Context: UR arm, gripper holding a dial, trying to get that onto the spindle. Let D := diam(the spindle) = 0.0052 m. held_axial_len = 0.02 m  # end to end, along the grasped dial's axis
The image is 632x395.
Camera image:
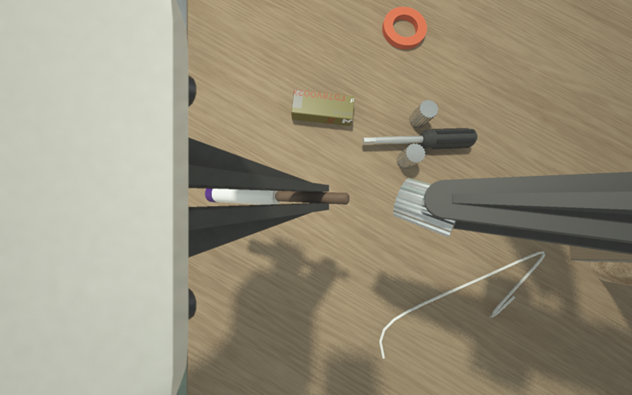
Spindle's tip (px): (348, 198)
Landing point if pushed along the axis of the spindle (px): (350, 195)
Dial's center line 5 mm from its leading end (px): (414, 201)
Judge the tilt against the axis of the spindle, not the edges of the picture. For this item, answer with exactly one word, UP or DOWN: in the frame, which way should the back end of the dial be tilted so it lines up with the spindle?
UP
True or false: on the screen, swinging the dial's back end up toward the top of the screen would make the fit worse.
False
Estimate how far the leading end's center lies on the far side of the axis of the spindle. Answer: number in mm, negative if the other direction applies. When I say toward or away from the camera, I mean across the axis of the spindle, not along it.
2.7
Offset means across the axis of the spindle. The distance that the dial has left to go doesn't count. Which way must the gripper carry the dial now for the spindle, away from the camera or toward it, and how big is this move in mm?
Toward the camera, 2.7 mm.
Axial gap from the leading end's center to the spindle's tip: 21.3 mm
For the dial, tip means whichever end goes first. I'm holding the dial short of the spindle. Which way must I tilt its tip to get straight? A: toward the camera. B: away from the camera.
A
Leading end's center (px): (401, 197)
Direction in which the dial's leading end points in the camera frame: [-0.77, -0.33, 0.54]
